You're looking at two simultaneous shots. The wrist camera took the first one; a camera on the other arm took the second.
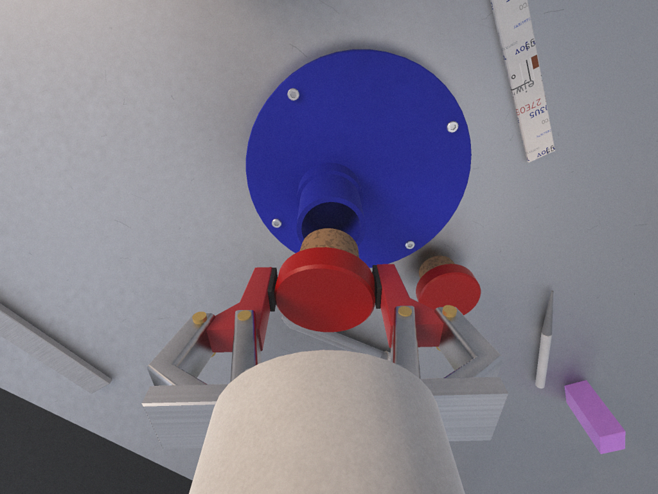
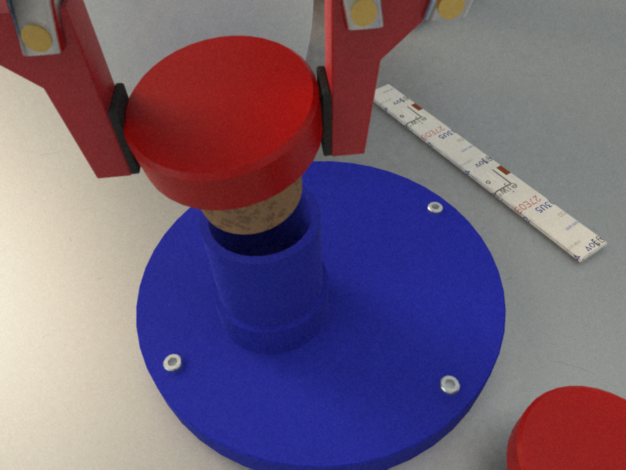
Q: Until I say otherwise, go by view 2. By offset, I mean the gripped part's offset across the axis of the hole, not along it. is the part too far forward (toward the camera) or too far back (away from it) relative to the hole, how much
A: too far forward, 3.8 mm

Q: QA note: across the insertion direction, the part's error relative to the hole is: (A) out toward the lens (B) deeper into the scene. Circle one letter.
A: A

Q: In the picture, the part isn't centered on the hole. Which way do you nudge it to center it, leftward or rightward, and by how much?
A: Rightward, 1.3 mm

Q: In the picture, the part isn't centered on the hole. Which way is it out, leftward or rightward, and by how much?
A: Leftward, 1.3 mm

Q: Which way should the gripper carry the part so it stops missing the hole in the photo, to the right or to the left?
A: It should carry it to the right.

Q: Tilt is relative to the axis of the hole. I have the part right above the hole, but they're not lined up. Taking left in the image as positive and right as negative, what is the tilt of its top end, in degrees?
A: 6°

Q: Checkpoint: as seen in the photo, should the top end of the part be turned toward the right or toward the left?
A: right

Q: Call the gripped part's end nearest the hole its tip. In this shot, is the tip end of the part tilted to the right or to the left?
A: It's tilted to the right.

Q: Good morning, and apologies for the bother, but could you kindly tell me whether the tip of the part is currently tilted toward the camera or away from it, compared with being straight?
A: Away
